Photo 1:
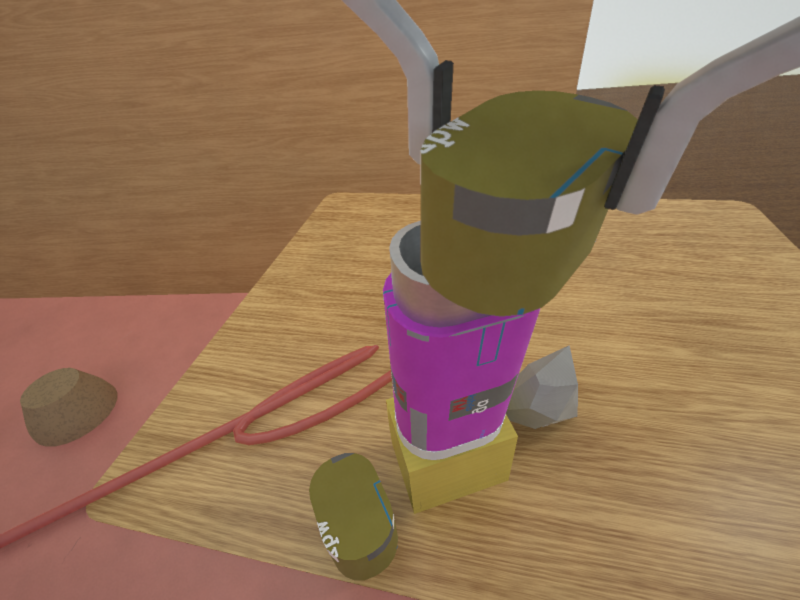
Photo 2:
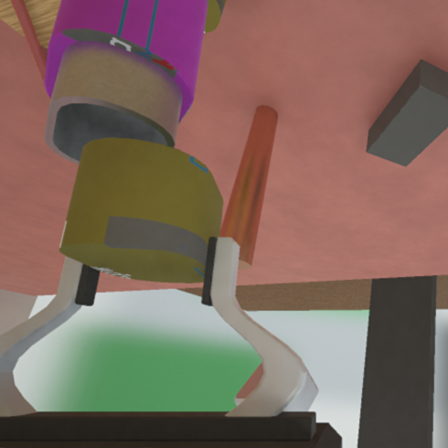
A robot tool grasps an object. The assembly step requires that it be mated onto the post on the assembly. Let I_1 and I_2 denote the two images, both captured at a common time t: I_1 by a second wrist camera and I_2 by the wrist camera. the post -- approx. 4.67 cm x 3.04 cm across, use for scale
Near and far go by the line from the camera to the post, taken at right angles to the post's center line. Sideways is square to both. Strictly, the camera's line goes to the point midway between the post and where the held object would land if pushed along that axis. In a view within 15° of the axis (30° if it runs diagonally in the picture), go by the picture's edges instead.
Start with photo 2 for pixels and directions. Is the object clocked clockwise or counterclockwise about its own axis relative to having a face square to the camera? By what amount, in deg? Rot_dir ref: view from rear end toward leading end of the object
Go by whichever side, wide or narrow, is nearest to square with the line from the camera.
21° counterclockwise
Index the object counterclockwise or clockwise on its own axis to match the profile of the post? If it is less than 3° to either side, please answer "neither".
Clockwise
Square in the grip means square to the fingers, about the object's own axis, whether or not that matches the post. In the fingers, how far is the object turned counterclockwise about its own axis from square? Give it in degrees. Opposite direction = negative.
-11
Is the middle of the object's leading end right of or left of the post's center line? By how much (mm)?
15.5 mm right
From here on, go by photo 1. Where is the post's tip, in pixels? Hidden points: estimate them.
(468, 242)
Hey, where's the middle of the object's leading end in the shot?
(509, 246)
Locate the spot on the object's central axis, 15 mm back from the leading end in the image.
(520, 194)
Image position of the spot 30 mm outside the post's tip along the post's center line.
(479, 142)
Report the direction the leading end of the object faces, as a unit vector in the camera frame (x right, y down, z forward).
[0.04, 0.69, 0.73]
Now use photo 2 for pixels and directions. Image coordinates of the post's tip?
(110, 144)
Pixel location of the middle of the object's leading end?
(163, 181)
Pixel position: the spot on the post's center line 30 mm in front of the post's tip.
(91, 235)
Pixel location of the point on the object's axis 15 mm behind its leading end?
(156, 225)
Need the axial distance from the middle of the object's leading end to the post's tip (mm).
8.9
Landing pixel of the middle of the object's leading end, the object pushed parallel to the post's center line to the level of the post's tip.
(167, 157)
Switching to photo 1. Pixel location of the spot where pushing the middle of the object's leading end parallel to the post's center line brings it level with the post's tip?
(503, 272)
